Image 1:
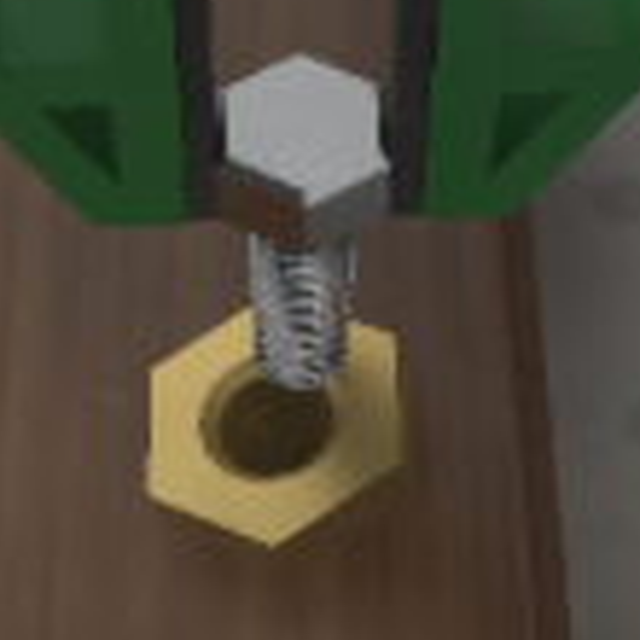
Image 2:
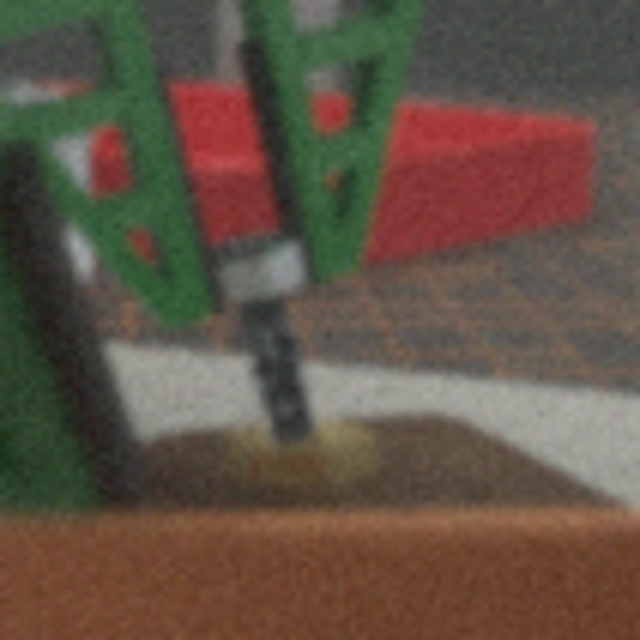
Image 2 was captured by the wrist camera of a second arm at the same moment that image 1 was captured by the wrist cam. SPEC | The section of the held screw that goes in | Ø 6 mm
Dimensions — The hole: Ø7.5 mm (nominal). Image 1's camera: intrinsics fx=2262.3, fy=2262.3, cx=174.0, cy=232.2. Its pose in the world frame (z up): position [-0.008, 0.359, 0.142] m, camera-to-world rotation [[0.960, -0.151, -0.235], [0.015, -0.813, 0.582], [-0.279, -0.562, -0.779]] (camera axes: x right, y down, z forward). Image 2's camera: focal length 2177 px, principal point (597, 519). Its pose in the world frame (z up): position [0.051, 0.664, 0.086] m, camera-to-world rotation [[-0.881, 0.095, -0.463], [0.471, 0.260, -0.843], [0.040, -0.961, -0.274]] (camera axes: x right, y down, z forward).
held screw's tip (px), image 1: (300, 351)
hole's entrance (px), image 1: (271, 415)
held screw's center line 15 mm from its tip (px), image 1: (301, 209)
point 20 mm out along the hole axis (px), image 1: (182, 233)
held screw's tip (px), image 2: (294, 437)
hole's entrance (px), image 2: (299, 434)
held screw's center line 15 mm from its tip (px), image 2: (264, 313)
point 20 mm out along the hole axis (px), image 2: (300, 264)
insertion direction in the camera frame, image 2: [-0.04, 0.96, 0.27]
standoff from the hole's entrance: 0.8 mm
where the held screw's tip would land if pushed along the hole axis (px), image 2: (294, 443)
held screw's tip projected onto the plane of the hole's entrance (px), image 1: (303, 357)
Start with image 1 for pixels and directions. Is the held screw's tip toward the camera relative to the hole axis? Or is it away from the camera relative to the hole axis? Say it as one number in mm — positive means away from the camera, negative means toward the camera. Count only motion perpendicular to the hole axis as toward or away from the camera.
2.9
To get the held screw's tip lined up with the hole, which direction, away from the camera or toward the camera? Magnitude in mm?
2.9 mm toward
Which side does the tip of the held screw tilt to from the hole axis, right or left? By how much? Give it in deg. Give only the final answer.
13 deg left
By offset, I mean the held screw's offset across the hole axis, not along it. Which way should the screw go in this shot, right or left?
It should go left.
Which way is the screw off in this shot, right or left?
It's off to the right.
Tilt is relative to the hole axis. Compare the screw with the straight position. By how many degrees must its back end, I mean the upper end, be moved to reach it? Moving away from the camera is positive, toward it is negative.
+5°
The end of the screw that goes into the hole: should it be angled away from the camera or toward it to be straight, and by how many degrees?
Toward the camera, 5°
